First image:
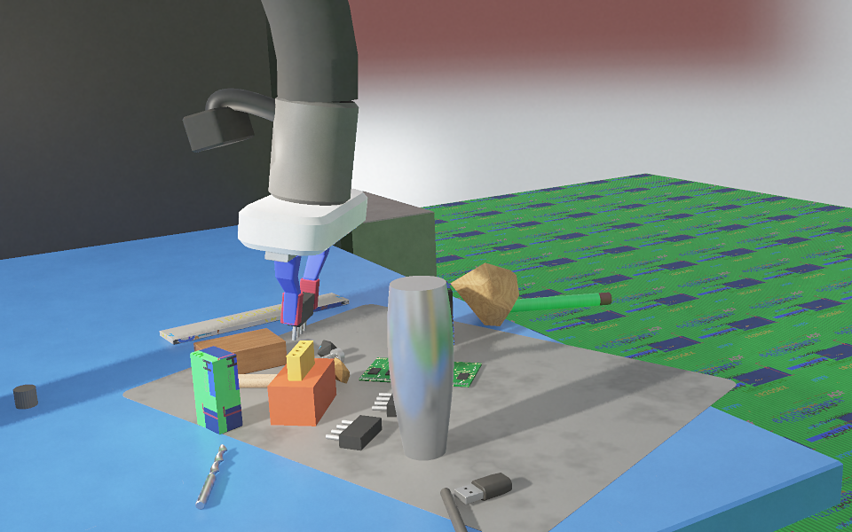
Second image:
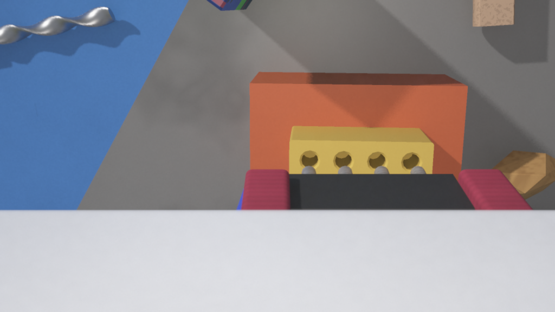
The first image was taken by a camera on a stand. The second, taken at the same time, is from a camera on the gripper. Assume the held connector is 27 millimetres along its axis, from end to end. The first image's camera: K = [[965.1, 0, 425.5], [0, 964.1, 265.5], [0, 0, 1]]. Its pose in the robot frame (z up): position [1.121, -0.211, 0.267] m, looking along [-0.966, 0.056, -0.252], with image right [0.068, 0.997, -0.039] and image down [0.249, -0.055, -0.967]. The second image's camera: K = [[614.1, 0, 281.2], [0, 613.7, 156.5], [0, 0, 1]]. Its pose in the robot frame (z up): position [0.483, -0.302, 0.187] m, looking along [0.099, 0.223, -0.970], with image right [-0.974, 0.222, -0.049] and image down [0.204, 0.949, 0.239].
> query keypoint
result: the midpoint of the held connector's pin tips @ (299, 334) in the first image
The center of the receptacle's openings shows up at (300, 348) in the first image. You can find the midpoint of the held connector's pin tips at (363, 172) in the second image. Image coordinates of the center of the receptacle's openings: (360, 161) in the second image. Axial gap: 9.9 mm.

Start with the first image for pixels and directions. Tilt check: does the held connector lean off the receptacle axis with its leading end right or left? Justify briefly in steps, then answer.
Leading end at (299, 334)
10 mm back along its center line: (300, 321)
If it were straight, that would be at (298, 321)
The difference has a component of 2.2 px right
At about 1.46 px/mm, that's 2.2 / 1.46 = 1.5 mm
Its tail end leans asin(1.5 / 10) = 9° that way, so its leading end points left
=> left
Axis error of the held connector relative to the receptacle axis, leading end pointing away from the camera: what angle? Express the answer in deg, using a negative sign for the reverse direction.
0
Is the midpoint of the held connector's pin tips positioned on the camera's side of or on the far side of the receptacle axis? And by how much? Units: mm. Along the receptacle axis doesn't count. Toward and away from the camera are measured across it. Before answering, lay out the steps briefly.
The first image: leading end at (299, 334), receptacle at (300, 348)
The second image: leading end at (363, 172), receptacle at (360, 161)
Let g be the gap along the axis, d the offset away from the first image's camera, and s the offset to the right in the first image
s ≈ -0.1 mm
In the first image it looks 9.3 mm out along the axis: 0.95 g + 0.33 d = 9.3
In the second image it looks -0.2 mm across the axis (right is positive): 1.0 d - 0.01 s = -0.2
Solving: g = 9.9 mm, d = -0.2 mm
=> camera's side, 0.2 mm
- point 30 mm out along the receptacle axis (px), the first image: (297, 307)
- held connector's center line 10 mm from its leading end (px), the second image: (369, 191)
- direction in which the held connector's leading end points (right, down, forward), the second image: [0.00, -0.38, 0.93]
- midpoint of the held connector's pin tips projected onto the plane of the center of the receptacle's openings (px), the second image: (359, 161)
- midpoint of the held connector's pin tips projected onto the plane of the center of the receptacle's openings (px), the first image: (300, 348)
